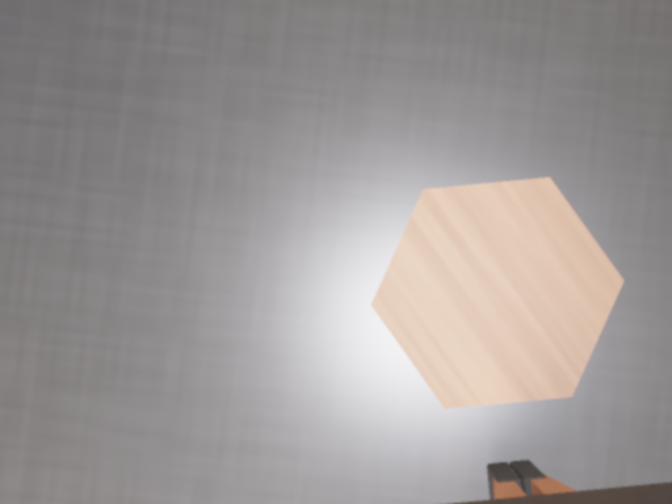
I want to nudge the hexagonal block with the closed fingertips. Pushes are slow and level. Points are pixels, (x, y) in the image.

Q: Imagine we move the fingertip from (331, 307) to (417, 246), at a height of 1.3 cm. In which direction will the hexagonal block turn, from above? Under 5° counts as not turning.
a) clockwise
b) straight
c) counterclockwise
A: a
